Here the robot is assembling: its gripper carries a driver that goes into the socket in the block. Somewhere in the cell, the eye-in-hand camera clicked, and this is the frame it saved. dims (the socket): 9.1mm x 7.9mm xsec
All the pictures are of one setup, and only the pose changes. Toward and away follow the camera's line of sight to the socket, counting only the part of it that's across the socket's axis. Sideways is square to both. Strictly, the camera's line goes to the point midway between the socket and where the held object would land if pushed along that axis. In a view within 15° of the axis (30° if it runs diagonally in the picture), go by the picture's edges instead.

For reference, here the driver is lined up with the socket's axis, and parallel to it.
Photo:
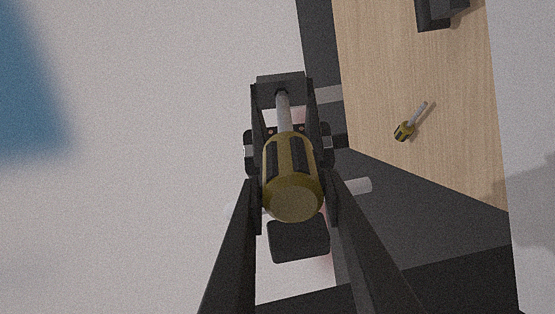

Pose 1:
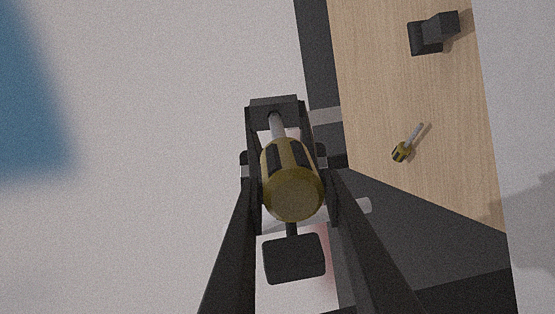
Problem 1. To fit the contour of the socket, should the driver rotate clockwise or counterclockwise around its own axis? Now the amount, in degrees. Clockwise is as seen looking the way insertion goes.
6° counterclockwise

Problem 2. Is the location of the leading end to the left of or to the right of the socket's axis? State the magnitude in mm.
0.0 mm

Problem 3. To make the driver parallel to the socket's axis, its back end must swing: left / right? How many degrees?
3° left

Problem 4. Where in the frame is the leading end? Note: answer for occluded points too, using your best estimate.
[274, 117]

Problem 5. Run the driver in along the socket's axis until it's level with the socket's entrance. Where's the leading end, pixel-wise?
[274, 116]

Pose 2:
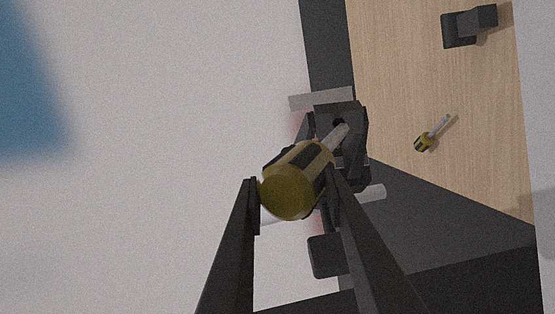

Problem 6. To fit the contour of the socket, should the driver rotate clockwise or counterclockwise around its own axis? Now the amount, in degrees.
0°

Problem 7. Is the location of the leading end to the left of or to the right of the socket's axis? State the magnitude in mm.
1.7 mm right

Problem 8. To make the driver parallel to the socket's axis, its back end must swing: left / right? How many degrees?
17° right

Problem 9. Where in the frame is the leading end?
[343, 128]

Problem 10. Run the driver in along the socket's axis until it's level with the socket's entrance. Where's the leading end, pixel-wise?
[340, 121]

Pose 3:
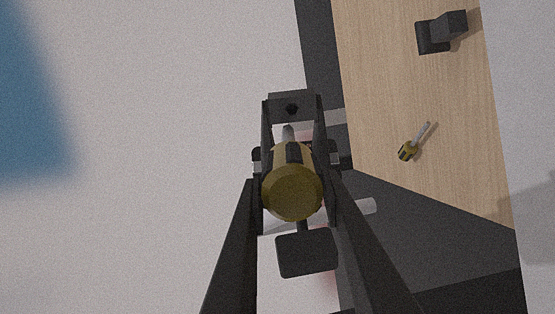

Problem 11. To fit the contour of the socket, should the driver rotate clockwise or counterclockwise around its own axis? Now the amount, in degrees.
12° clockwise

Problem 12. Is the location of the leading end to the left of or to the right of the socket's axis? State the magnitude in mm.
5.4 mm left

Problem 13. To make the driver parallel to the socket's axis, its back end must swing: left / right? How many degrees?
0°

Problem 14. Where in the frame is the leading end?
[287, 129]

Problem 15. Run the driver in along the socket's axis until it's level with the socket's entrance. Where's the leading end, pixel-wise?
[286, 124]

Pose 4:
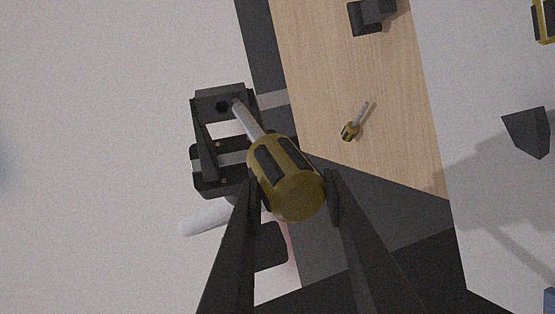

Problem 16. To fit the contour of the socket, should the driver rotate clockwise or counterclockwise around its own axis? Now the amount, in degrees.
2° counterclockwise

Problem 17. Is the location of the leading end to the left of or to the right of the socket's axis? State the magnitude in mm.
8.5 mm right

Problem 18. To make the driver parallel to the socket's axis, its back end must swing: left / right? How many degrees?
9° left

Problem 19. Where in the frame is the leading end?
[234, 103]

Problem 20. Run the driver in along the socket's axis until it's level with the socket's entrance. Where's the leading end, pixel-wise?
[234, 102]

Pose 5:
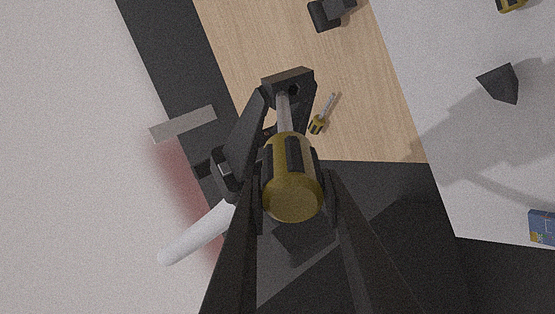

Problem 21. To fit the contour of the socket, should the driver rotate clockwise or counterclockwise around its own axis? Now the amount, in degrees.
9° clockwise

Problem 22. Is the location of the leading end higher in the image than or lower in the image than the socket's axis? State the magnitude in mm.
7.3 mm lower

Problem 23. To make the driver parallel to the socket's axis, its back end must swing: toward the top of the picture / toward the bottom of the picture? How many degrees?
17° up

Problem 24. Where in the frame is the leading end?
[281, 96]

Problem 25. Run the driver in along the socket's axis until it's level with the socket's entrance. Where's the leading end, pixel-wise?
[280, 95]

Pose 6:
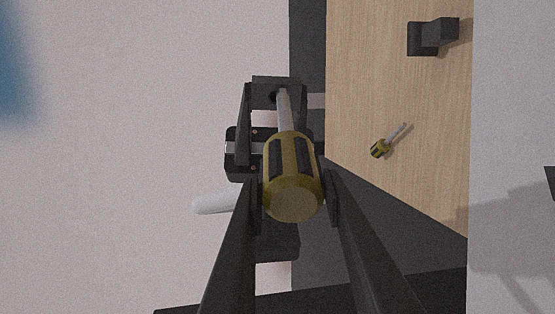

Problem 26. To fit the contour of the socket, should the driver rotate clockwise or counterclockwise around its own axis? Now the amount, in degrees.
1° clockwise

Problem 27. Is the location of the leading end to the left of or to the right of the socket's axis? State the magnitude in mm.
5.0 mm right

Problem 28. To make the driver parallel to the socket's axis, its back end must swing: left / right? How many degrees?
0°

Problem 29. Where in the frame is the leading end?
[282, 93]

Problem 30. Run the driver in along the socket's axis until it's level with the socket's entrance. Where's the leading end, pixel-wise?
[282, 92]

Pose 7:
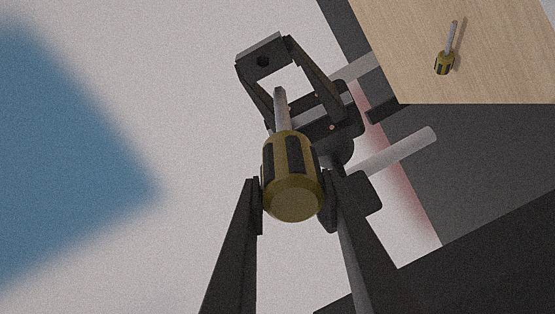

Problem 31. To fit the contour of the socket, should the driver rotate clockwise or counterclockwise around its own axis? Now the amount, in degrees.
13° counterclockwise

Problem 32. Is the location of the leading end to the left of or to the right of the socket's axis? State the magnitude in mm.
10.0 mm right

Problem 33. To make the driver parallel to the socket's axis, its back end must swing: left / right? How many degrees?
1° left

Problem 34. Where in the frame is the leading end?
[279, 91]

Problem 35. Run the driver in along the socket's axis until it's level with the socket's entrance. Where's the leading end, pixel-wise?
[278, 85]
